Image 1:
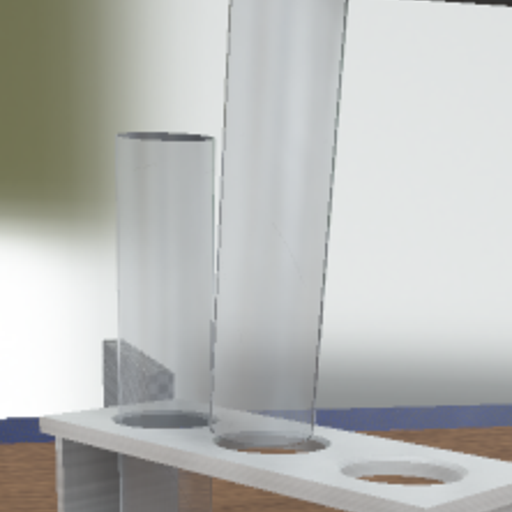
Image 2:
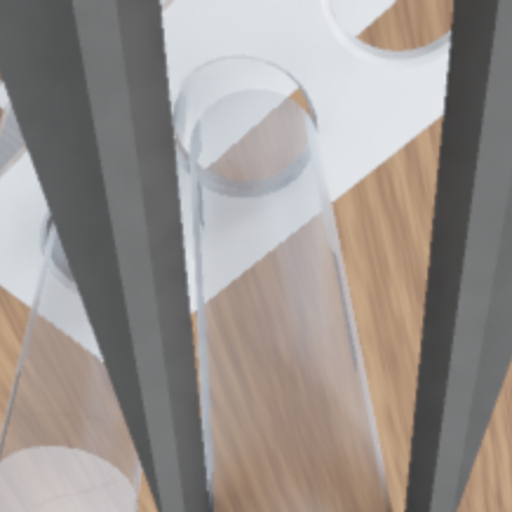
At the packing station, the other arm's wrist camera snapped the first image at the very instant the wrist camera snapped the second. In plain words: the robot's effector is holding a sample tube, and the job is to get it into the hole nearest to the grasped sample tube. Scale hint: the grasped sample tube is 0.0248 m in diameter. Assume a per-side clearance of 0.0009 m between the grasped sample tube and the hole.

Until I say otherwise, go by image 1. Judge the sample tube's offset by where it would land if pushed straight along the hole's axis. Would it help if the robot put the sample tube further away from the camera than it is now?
Yes

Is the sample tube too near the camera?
Yes

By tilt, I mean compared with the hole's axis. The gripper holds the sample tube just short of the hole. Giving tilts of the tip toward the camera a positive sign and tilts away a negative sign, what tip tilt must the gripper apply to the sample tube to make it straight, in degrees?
+5°

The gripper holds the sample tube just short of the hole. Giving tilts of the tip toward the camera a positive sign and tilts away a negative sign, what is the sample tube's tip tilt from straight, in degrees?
-5°
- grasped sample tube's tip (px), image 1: (260, 433)
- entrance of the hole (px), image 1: (271, 441)
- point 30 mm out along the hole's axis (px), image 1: (274, 314)
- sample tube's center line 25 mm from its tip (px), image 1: (267, 328)
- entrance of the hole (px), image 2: (242, 130)
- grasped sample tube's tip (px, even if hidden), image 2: (254, 150)
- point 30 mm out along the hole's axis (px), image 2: (236, 222)
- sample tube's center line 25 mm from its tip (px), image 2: (263, 222)
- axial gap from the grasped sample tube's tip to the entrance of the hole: 2 mm
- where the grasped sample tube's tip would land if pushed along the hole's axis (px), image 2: (254, 143)
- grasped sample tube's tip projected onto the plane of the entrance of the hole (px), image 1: (260, 443)
